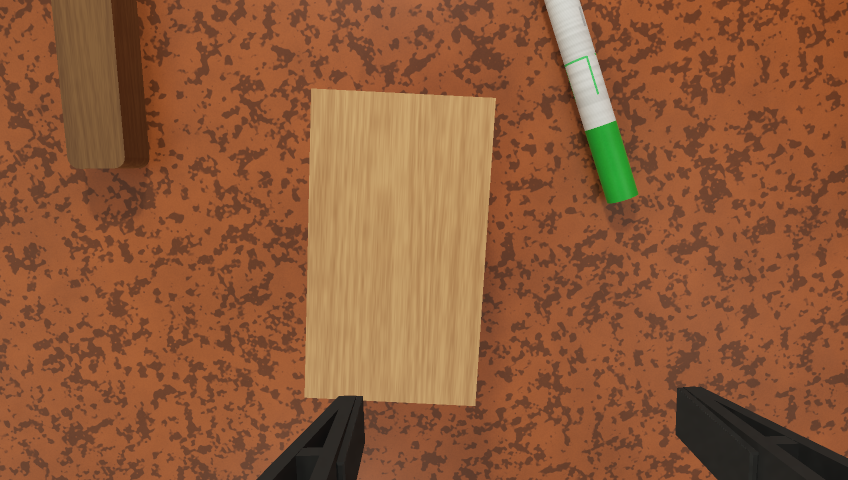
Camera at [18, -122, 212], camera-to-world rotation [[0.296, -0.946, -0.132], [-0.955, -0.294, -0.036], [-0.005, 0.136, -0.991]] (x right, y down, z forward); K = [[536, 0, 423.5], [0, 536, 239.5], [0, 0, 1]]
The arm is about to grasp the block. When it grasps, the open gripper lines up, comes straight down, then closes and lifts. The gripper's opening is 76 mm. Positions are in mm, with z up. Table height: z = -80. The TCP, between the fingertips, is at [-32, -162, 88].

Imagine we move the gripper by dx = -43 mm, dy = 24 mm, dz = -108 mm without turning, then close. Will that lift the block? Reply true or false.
false

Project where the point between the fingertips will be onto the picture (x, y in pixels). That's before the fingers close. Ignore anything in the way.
[397, 376]

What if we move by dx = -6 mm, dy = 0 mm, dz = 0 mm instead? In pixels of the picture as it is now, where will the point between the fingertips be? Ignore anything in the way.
[512, 435]

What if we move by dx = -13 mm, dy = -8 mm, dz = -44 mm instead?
[507, 394]

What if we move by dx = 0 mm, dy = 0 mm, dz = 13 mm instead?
[529, 440]
